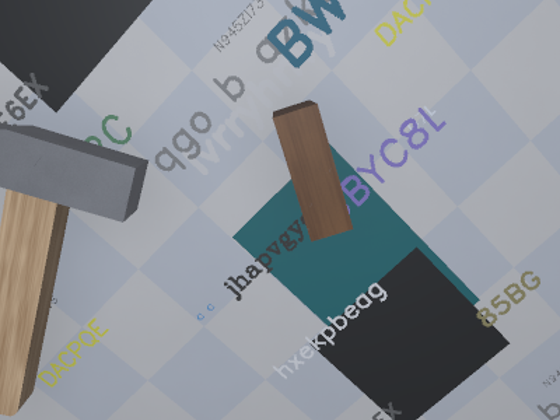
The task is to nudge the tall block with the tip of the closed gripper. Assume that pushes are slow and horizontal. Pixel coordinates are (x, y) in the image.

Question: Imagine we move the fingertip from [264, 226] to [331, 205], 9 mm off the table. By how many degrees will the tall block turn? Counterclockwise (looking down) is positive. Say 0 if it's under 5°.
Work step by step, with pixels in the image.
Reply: In the image, it goes mostly right.
The center of mass is at [310, 165]. Projected to the push's height, it's at [307, 159].
The push's line passes below the center of mass.
Pushing right, below the center of mass, turns it counterclockwise.
Answer: 29
